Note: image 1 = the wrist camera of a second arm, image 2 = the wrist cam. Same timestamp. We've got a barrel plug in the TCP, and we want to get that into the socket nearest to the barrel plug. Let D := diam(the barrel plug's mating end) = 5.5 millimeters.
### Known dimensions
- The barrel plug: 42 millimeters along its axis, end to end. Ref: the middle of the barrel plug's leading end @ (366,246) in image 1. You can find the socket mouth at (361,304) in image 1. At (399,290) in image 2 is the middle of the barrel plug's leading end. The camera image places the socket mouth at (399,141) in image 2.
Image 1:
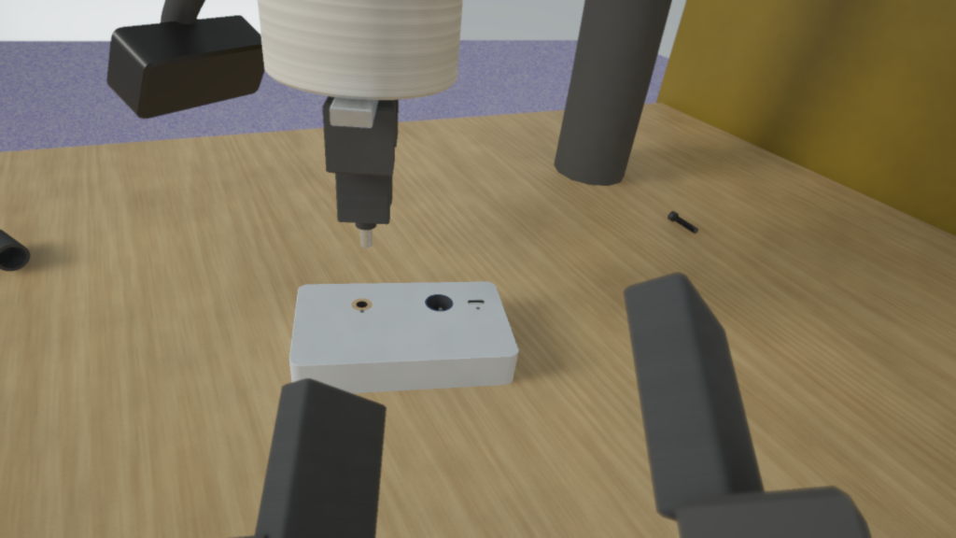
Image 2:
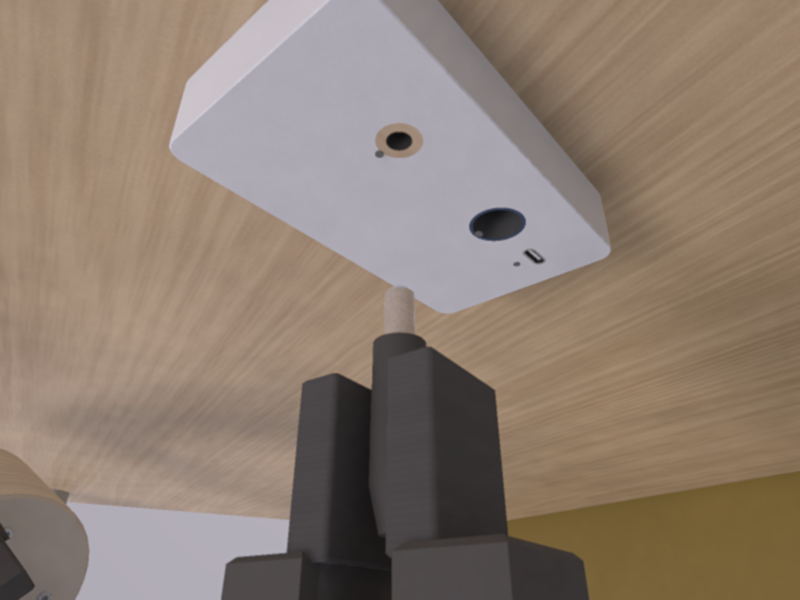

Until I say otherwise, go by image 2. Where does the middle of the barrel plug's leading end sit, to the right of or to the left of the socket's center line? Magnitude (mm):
0 mm

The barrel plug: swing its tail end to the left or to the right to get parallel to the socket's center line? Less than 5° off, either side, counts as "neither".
neither

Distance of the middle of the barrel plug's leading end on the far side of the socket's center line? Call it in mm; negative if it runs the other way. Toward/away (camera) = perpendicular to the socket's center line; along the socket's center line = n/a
3

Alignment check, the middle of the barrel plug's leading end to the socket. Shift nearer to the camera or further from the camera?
Nearer
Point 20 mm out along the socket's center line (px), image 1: (361,271)
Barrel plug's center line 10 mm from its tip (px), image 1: (366,227)
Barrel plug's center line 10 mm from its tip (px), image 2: (399,339)
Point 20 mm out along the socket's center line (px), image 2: (398,217)
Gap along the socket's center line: 35 mm
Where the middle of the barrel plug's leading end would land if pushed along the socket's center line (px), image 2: (401,149)
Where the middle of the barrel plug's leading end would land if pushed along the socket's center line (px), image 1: (366,306)

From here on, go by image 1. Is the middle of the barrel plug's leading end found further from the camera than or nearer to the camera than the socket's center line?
Nearer

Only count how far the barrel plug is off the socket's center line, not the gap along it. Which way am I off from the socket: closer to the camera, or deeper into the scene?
Closer to the camera.

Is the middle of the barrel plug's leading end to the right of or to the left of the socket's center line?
Right

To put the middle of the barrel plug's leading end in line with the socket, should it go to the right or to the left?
Left

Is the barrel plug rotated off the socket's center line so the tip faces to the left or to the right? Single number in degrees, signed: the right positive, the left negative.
1
